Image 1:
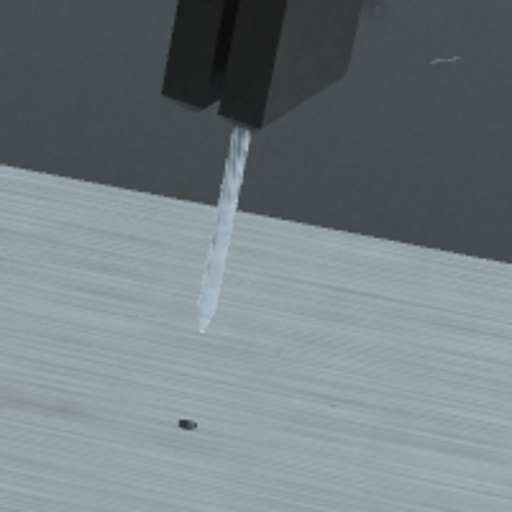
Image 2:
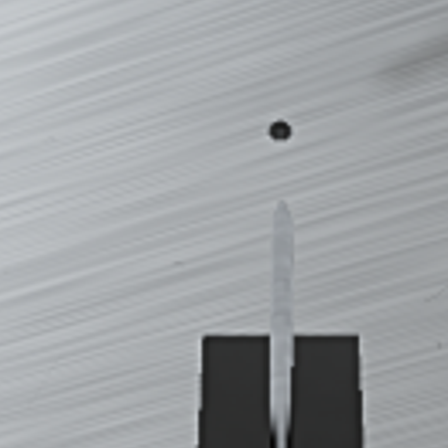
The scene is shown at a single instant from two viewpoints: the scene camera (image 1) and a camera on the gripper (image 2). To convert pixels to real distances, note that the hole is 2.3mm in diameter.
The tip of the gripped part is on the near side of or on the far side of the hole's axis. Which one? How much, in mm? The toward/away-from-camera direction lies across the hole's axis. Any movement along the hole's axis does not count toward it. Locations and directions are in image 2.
near side, 0.6 mm
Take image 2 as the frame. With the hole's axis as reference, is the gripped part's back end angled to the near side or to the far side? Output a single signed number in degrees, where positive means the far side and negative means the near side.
0
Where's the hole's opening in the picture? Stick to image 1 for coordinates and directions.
(187, 424)
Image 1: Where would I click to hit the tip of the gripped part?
(201, 332)
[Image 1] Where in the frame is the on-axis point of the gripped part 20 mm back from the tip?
(235, 166)
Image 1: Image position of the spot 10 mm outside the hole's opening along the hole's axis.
(202, 346)
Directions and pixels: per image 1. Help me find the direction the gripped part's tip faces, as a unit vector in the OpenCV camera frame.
[-0.06, 0.82, 0.56]
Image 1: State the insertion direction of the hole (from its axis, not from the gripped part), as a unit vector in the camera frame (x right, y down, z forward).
[-0.07, 0.83, 0.56]
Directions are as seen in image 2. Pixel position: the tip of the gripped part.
(282, 200)
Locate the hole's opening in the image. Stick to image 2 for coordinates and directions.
(280, 131)
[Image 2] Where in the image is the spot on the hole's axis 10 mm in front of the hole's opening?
(280, 193)
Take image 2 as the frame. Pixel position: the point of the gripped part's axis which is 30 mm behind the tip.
(281, 429)
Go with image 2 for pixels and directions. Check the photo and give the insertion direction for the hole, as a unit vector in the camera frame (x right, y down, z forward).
[0.00, -0.67, 0.74]
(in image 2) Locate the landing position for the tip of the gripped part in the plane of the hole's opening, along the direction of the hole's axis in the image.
(282, 125)
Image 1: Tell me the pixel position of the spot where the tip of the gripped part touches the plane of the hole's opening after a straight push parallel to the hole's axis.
(183, 426)
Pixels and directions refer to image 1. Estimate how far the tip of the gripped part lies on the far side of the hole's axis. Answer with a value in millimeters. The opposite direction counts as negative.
-0.5
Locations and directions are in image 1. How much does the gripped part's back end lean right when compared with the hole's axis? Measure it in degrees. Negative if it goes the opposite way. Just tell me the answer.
0
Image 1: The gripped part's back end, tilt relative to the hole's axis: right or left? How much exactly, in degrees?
0°
